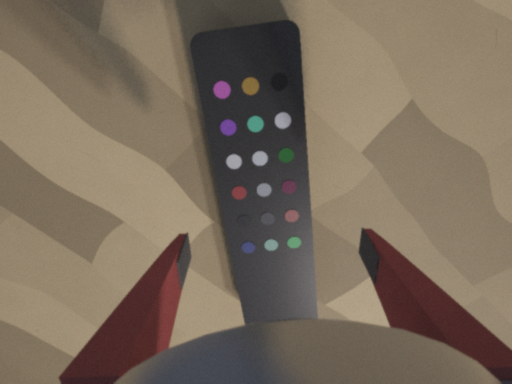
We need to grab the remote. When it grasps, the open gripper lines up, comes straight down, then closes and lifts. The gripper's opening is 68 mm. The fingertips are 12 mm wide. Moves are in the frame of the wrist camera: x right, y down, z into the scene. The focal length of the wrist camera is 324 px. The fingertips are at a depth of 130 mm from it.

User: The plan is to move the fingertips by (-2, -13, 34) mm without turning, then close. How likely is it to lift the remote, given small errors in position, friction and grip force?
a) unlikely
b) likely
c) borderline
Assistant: b
